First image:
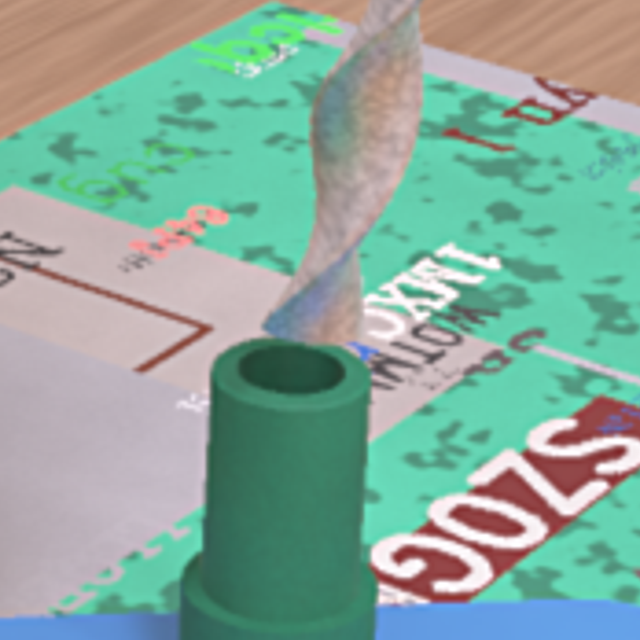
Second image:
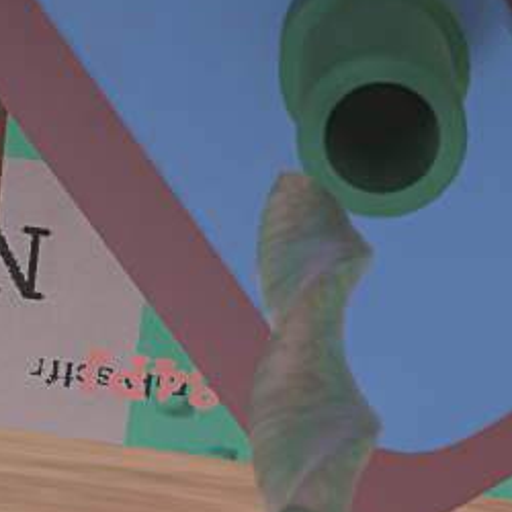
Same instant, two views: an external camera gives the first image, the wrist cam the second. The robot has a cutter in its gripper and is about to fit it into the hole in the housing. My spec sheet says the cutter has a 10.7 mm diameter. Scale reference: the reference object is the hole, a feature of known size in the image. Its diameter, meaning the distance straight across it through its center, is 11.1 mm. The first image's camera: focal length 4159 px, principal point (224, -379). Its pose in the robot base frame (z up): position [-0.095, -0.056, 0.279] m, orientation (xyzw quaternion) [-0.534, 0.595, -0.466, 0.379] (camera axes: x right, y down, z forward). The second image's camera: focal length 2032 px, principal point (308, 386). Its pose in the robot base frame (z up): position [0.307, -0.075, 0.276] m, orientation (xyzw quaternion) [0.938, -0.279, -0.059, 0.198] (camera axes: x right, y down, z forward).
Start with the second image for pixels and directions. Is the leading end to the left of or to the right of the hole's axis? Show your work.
Leading end at (315, 212), hole at (382, 138)
Gap along the axis ≈ 8.1 mm
Pushed straight in, it lands at (315, 184)
Its miss has a component of 69.5 px to the left
Scale that way ≈ 10.46 px/mm
Offset = 69.5 / 10.46 = 6.6 mm
Final answer: left
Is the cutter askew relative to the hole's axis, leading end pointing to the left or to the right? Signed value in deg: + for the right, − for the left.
+1
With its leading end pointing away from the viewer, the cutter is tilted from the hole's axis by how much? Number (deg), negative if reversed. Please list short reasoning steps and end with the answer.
Leading end at (315, 212)
30 mm back along its center line: (316, 395)
If it were straight, that would be at (316, 336)
The difference has a component of 61.8 px away from the viewer
At about 11.54 px/mm, that's 61.8 / 11.54 = 5.4 mm
Its tail end leans asin(5.4 / 30) = 10° that way, so its leading end points toward the viewer
Final answer: -10
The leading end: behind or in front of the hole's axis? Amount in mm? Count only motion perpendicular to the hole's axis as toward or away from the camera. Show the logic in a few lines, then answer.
The second image: leading end at (315, 212), hole at (382, 138)
The first image: leading end at (311, 331), hole at (291, 369)
Let g be the gap along the axis, d the offset away from the second image's camera, and s the offset to the right in the second image
s ≈ -6.6 mm
In the second image it looks 6.0 mm out along the axis: 0.29 g + 0.95 d + 0.06 s = 6.0
In the first image it looks 3.9 mm out along the axis: 0.9 g - 0.14 d + 0.42 s = 3.9
Solving: g = 8.1 mm, d = 4.3 mm
Final answer: behind, 4.3 mm
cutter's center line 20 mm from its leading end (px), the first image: (355, 155)
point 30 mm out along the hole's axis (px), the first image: (306, 95)
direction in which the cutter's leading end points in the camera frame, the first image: [-0.21, 0.92, 0.35]
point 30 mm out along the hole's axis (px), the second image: (394, 246)
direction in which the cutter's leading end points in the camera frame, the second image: [0.00, -0.56, 0.83]
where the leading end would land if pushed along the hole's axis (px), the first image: (307, 405)
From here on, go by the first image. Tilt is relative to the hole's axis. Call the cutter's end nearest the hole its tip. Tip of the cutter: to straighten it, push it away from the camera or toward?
Toward
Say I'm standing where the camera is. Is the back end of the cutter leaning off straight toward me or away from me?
Toward
